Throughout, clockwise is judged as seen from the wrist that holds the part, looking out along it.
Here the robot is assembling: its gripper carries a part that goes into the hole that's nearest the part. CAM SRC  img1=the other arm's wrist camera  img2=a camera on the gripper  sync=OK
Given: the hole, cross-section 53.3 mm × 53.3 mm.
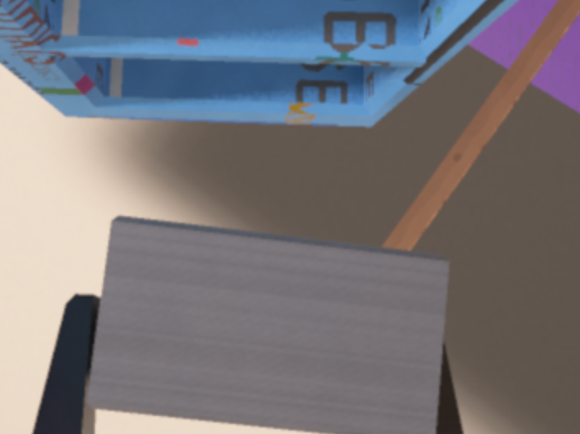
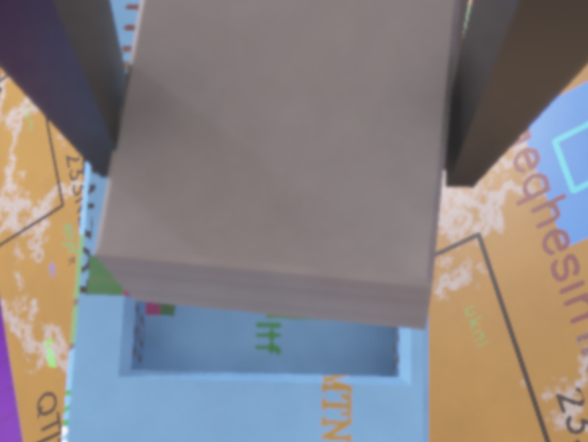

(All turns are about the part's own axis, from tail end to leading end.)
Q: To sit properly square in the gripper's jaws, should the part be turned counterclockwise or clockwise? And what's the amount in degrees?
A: counterclockwise, 6 deg
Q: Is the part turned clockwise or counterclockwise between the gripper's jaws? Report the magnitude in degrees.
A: clockwise, 6 deg
